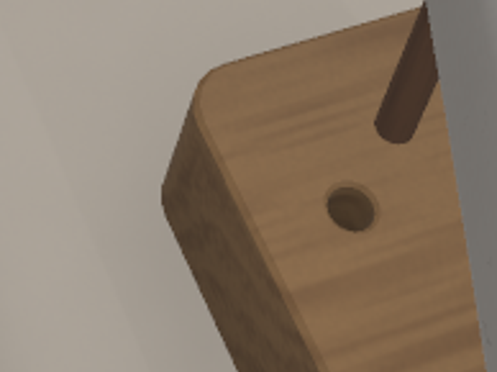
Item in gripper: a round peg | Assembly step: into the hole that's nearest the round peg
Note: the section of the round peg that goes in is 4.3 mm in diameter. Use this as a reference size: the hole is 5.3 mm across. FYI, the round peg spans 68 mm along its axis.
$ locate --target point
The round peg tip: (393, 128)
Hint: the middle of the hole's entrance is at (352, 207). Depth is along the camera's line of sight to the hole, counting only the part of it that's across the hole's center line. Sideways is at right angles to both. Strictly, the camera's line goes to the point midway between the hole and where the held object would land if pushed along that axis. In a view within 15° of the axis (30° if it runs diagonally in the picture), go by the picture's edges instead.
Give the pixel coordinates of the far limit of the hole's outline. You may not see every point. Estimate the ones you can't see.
(361, 188)

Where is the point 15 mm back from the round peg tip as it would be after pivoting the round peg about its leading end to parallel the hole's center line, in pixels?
(431, 56)

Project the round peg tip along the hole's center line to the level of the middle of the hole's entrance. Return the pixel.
(366, 180)

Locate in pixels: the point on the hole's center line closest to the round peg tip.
(378, 155)

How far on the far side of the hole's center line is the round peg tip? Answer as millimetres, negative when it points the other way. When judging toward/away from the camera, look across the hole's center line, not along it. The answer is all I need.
3.9

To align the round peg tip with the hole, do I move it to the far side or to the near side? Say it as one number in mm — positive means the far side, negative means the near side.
-3.9

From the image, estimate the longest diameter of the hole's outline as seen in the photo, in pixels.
51 px

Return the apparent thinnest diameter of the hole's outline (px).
41 px
